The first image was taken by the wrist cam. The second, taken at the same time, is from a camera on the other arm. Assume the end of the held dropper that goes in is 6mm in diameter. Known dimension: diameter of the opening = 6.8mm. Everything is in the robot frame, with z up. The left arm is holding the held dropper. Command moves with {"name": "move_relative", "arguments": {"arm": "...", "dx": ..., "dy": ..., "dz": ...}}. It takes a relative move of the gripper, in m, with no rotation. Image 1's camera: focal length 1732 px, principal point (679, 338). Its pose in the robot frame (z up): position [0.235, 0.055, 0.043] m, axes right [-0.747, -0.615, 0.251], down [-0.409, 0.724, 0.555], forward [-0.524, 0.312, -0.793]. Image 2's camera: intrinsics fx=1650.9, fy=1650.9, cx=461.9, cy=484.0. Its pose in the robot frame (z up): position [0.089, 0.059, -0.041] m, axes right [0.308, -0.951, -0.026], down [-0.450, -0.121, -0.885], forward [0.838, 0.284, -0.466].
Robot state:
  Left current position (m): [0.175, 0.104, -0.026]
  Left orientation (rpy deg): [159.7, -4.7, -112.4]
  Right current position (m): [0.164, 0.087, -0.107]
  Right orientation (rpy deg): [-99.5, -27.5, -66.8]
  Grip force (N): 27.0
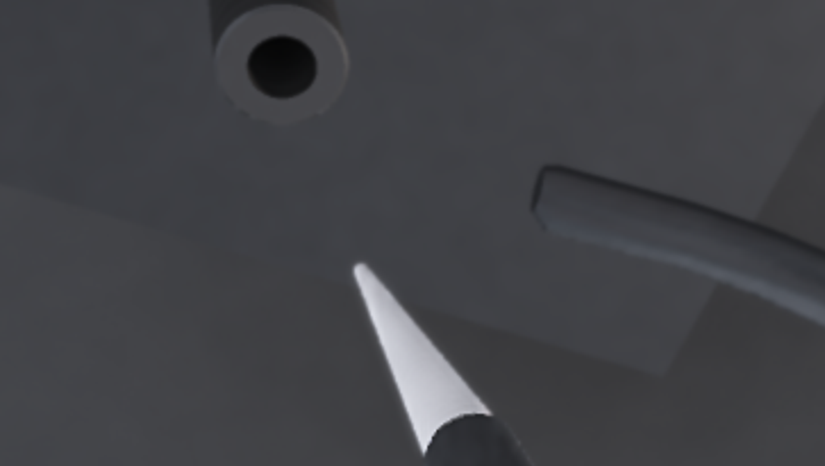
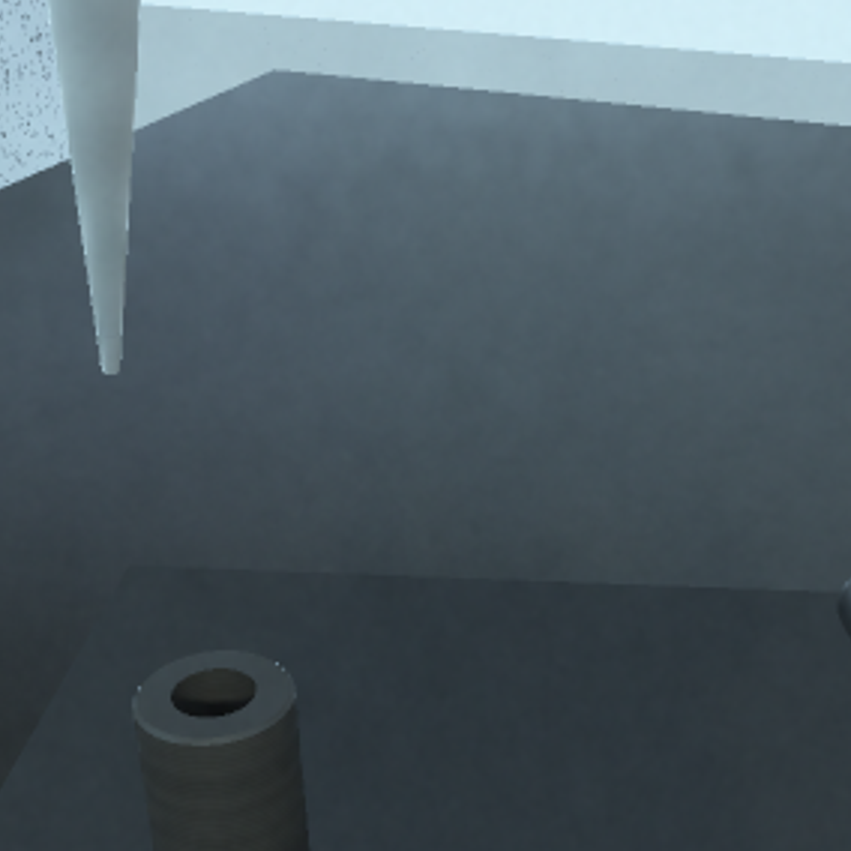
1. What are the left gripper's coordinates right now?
[0.175, 0.104, -0.026]

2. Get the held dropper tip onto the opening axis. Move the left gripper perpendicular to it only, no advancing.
{"name": "move_relative", "arguments": {"arm": "left", "dx": 0.006, "dy": -0.001, "dz": 0.000}}
